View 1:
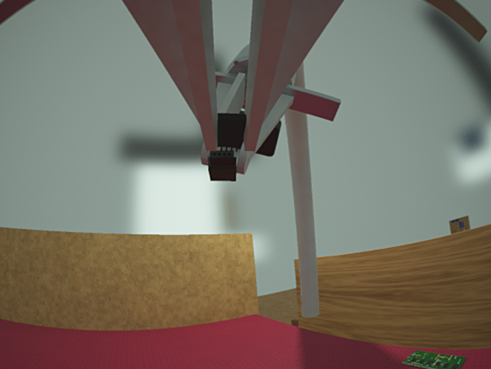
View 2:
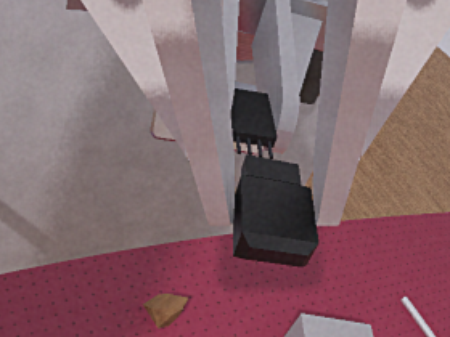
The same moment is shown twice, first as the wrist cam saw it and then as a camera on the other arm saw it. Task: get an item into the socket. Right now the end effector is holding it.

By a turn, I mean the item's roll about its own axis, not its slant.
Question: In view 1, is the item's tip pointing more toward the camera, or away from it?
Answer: away
